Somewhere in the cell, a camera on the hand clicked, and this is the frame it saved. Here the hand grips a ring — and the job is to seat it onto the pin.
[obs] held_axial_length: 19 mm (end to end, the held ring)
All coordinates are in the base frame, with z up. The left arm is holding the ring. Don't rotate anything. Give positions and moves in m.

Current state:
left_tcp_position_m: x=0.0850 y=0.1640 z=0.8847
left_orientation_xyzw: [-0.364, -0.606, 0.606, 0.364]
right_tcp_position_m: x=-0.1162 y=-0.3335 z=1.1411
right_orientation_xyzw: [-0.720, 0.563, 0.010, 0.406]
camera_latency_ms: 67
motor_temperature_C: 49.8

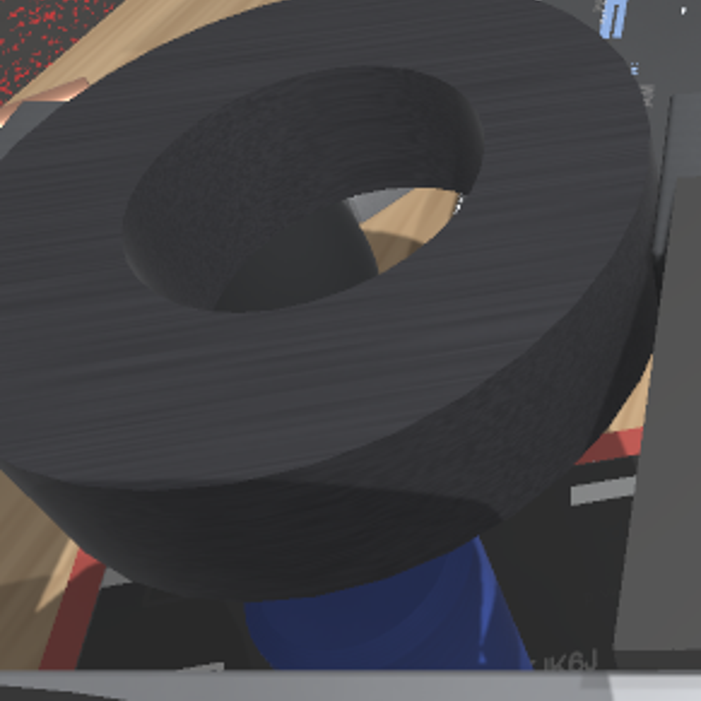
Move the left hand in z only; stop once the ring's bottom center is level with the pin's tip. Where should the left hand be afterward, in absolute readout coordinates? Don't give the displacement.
x=0.0850 y=0.1640 z=0.8710
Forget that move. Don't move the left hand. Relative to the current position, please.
x=0.0000 y=0.0000 z=0.0000
